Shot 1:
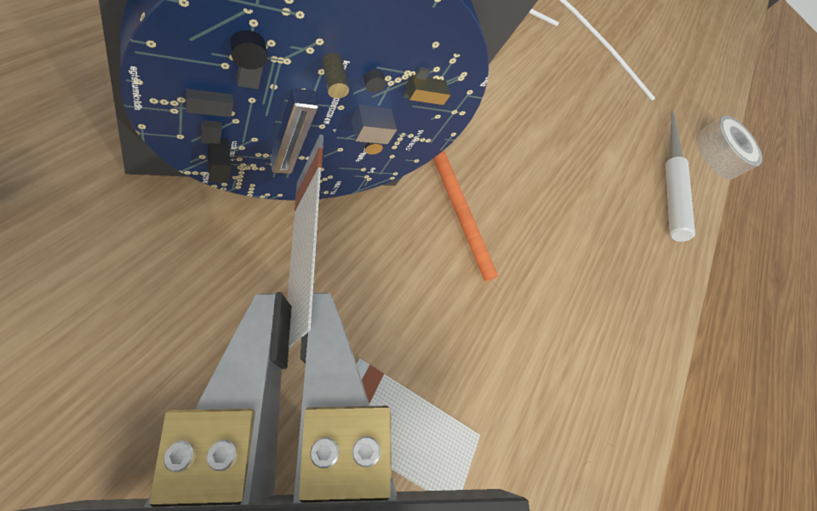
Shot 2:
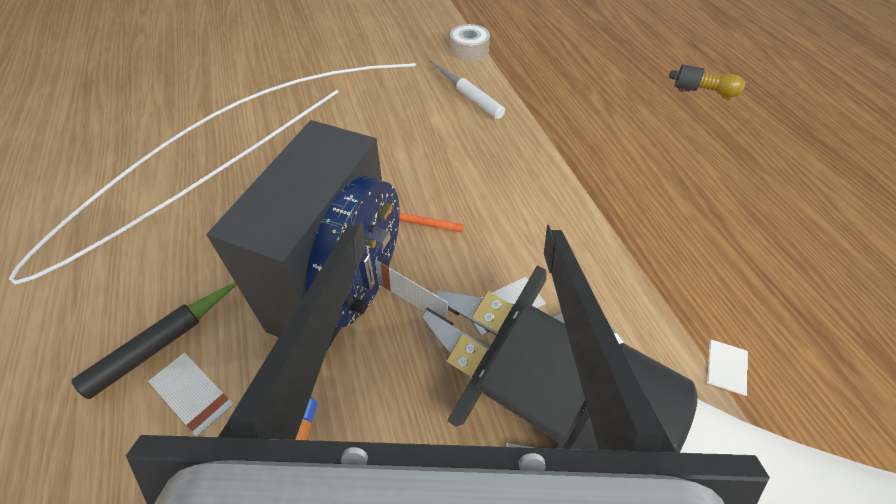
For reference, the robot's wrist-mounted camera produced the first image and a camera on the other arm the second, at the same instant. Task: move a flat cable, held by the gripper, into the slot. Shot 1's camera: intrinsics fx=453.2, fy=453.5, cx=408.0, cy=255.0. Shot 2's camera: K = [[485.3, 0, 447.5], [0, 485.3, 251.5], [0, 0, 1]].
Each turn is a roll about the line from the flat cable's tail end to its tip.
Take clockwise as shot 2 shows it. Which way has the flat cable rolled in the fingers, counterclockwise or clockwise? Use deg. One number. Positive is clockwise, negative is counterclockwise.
25

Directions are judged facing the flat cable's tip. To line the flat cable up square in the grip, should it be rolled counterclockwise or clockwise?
clockwise

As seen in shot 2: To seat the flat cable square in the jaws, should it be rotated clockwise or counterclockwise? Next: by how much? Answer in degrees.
counterclockwise, 25°
